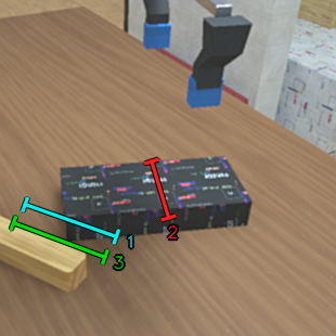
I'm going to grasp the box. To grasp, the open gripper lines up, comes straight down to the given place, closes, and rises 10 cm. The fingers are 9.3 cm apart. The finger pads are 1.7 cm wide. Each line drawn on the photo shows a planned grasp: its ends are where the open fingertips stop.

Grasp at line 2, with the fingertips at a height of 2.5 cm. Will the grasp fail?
No
